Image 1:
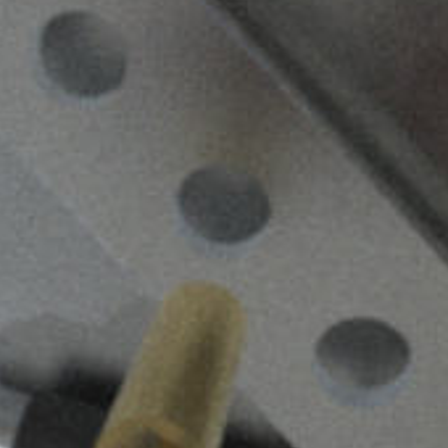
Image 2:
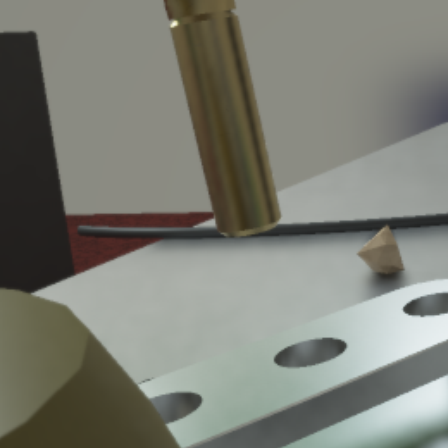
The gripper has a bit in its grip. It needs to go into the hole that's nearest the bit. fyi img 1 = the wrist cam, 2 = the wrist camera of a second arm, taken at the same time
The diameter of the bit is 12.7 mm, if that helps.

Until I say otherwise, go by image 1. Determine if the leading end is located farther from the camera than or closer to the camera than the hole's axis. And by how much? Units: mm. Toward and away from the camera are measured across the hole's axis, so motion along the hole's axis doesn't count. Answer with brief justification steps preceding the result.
Image 1: leading end at (202, 321), hole at (221, 212)
Image 2: leading end at (251, 229), hole at (310, 352)
Let g be the gap along the axis, d the offset away from image 1's camera, and s the offset to the right in image 1
s ≈ 1.7 mm
In image 1 it looks 14.8 mm out along the axis: 0.32 g + 0.95 d - 0.01 s = 14.8
In image 2 it looks 26.0 mm out along the axis: 0.94 g + 0.19 d - 0.29 s = 26.0
Solving: g = 26.9 mm, d = 6.5 mm
So: 6.5 mm farther
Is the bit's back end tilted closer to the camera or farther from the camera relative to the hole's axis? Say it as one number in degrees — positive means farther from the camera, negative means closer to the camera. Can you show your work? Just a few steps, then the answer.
If it were straight, the bit would be seen about 23° from end-on
It's seen about 25° from end-on
Its back end leans 25 - 23 = 2° farther from the camera, so its leading end points closer to the camera
So: 2
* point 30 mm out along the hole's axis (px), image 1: (200, 281)
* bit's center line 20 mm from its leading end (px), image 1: (179, 387)
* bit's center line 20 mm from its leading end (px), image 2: (228, 129)
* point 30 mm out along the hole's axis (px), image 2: (281, 210)
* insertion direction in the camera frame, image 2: [0.15, 0.95, 0.29]
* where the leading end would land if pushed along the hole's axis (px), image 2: (278, 355)
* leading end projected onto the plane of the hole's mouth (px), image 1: (220, 255)
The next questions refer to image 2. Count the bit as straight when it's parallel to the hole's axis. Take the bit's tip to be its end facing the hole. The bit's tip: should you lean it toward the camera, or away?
away
